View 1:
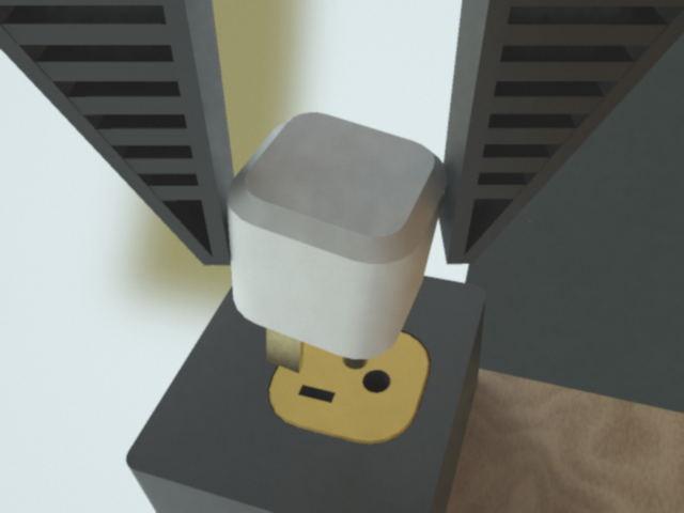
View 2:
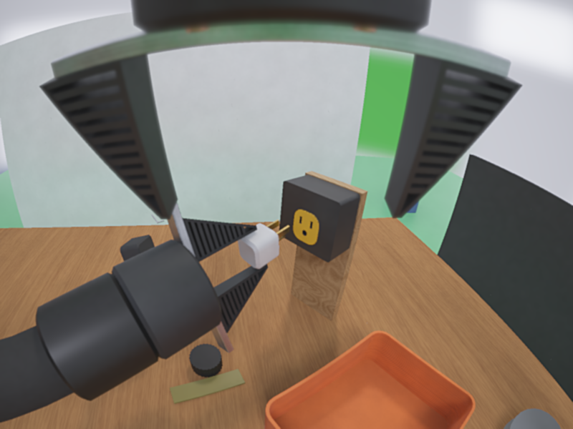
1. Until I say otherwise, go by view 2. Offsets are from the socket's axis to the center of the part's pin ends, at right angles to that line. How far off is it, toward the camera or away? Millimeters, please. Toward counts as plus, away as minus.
-6.3 mm
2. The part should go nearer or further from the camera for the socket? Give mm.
Nearer, 6.3 mm.
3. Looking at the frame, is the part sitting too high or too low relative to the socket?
Too high
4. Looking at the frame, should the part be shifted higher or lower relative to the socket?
Lower
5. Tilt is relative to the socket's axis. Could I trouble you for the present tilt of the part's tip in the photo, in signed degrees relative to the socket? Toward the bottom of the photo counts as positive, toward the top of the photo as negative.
-7°
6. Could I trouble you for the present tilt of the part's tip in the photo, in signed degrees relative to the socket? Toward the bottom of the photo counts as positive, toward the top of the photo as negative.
-7°
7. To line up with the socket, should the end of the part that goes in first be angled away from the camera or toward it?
away
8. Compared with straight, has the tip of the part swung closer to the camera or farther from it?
closer
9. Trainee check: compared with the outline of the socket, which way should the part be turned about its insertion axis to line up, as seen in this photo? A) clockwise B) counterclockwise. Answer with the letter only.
B
